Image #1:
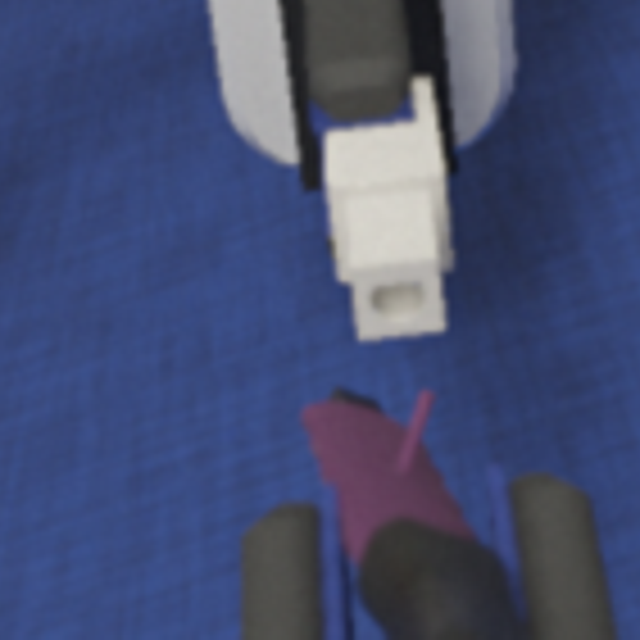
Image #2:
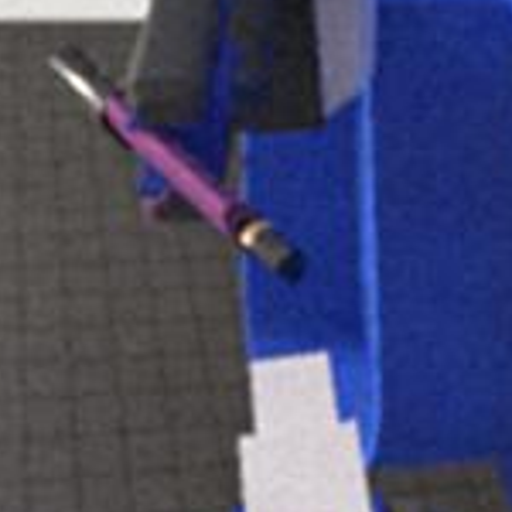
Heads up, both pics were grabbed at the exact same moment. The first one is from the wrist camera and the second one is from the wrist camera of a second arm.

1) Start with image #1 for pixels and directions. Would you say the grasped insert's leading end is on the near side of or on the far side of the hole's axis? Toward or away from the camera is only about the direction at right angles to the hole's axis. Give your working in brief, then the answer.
Image #1: tip at (352, 408), hole at (397, 299)
Image #2: tip at (291, 270), hole at (291, 384)
Let g be the gap along the axis, d the offset away from image #1's camera, and s the offset to the right in image #1
s ≈ -4.5 mm
In image #1 it looks 7.6 mm out along the axis: 0.65 g + 0.76 d + 0.02 s = 7.6
In image #2 it looks 1.4 mm across the axis (right is positive): 1.0 d + 0.03 s = 1.4
Solving: g = 10.0 mm, d = 1.5 mm
Answer: far side

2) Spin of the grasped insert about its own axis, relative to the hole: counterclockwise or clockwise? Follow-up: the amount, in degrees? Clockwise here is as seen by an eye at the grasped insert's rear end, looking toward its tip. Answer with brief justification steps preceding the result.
Across its tip, its midline runs from (344, 430) to (359, 386)
Matched to the hole, that would run from (355, 430) to (349, 385)
So it's rolled about 28° clockwise
Answer: clockwise, 28°

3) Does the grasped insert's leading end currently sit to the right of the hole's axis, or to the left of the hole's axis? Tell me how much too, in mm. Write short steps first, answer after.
Tip at (352, 408), hole at (397, 299)
Gap along the axis ≈ 10.2 mm
Pushed straight in, it lands at (346, 317)
Its miss has a component of 52.3 px left
Scale that way ≈ 11.67 px/mm
Offset = 52.3 / 11.67 = 4.5 mm
Answer: left, 4.5 mm

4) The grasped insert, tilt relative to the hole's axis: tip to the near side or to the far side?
far side

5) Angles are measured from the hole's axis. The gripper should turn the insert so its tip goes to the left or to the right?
So the tip goes to the right.
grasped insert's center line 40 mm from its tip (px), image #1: (439, 596)
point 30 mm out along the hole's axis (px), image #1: (428, 605)
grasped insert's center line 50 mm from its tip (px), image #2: (90, 85)
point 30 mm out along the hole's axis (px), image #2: (266, 172)
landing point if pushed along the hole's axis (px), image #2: (301, 350)

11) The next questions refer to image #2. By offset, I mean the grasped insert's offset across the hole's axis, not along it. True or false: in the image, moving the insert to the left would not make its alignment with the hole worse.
True

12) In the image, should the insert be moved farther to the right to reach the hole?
No
